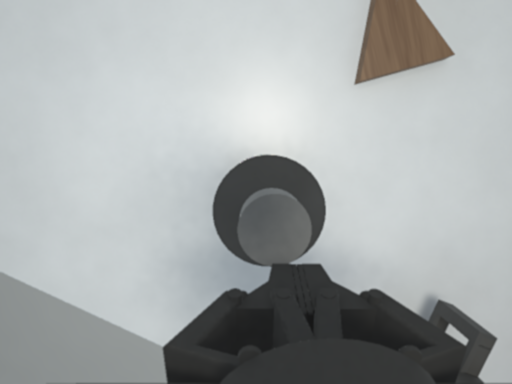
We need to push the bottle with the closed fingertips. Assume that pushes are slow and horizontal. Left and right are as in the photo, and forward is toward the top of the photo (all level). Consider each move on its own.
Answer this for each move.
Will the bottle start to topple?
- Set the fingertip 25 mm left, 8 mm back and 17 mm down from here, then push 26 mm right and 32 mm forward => Yes
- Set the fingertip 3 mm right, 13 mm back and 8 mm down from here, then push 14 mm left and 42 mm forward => Yes
